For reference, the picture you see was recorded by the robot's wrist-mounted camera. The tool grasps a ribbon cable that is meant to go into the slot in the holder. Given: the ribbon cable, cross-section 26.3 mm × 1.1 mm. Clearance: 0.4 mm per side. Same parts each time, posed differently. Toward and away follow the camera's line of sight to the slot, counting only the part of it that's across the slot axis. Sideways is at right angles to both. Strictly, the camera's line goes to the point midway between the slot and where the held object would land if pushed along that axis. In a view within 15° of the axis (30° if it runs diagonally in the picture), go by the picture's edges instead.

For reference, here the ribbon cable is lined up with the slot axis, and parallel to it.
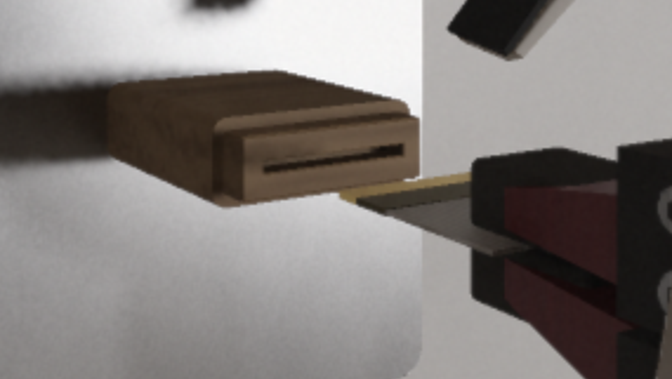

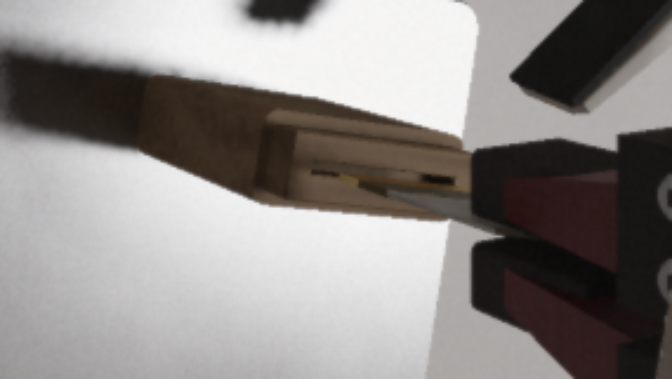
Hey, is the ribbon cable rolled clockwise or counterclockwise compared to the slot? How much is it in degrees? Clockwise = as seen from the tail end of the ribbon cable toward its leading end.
0 degrees

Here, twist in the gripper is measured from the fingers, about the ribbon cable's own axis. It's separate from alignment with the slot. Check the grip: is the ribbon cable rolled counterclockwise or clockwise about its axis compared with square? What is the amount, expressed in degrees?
clockwise, 11 degrees

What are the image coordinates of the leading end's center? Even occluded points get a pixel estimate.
(411, 184)

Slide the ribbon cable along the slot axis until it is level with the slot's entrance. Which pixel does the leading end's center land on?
(385, 176)

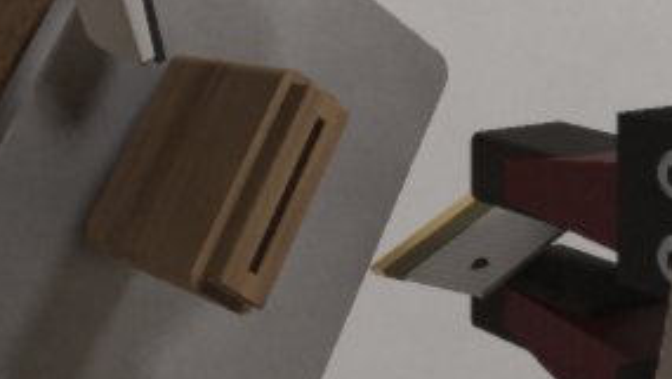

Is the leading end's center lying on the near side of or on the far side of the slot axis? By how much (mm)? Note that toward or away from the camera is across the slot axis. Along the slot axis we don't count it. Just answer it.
far side, 6.9 mm

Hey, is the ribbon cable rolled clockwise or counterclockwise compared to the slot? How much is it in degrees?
clockwise, 29 degrees

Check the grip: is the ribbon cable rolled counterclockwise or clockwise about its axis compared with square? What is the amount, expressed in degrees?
counterclockwise, 29 degrees

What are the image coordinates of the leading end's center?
(439, 219)

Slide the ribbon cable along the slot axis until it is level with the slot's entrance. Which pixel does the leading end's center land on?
(323, 189)
